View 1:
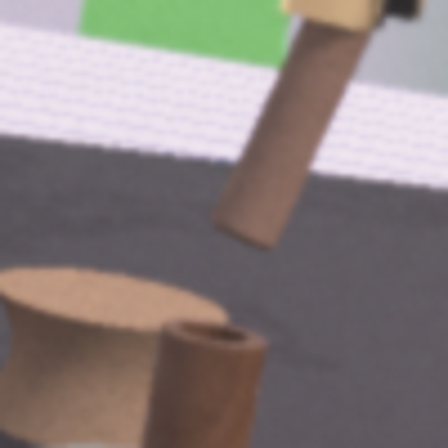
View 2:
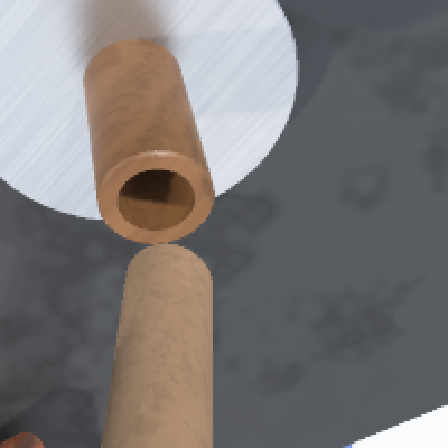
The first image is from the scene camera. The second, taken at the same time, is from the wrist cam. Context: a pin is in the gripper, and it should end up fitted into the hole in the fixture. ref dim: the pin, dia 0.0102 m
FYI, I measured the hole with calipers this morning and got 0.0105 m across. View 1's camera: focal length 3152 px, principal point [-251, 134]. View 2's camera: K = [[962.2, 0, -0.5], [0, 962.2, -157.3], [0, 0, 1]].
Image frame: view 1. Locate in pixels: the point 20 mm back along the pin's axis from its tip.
[296, 116]
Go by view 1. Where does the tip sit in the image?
[239, 239]
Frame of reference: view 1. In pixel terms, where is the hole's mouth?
[213, 332]
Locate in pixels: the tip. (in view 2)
[169, 277]
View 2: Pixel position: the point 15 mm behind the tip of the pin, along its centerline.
[163, 361]
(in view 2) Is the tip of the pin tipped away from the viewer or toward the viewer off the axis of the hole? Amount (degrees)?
14 degrees away
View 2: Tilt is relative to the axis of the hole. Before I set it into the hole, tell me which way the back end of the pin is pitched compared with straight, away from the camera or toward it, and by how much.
Toward the camera by 14°
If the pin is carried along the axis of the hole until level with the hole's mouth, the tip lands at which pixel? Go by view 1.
[223, 334]
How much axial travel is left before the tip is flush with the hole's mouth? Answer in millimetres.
14.4 mm
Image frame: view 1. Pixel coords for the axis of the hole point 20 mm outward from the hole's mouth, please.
[235, 201]
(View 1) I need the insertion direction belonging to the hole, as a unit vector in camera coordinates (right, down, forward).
[-0.14, 0.97, 0.18]
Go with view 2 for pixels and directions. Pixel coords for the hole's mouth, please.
[156, 200]
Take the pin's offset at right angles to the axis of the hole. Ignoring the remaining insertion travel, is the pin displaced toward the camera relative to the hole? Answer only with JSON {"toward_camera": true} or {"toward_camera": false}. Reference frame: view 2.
{"toward_camera": true}
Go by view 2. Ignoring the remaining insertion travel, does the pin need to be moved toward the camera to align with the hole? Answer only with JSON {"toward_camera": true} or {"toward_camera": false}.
{"toward_camera": false}
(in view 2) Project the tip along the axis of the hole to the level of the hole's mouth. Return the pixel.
[153, 192]
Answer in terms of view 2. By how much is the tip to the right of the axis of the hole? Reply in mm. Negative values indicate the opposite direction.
-0.2
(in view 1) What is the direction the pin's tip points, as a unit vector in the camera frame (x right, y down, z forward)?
[-0.41, 0.91, 0.08]
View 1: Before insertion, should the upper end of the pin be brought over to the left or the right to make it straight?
left
